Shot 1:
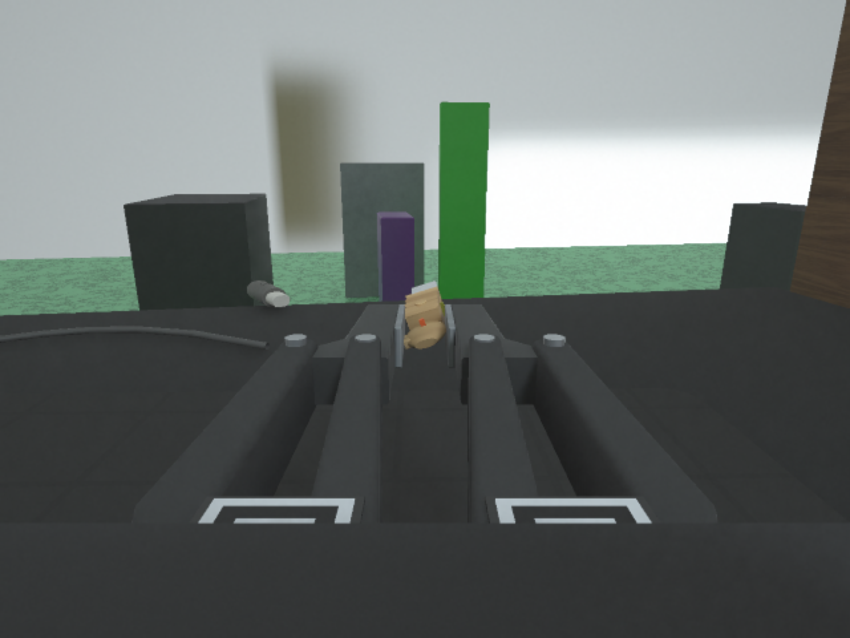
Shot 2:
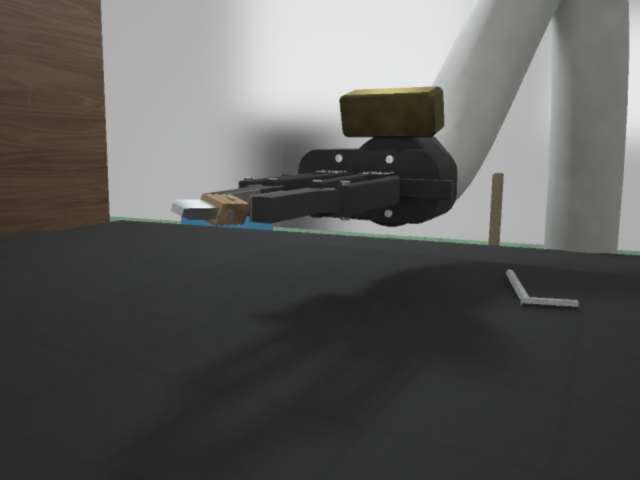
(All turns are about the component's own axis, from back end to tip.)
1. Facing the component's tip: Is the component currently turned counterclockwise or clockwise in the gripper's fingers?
clockwise
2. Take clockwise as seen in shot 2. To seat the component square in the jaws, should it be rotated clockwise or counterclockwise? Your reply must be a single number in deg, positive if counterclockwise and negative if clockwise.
+18
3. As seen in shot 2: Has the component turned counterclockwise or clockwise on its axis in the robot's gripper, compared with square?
clockwise
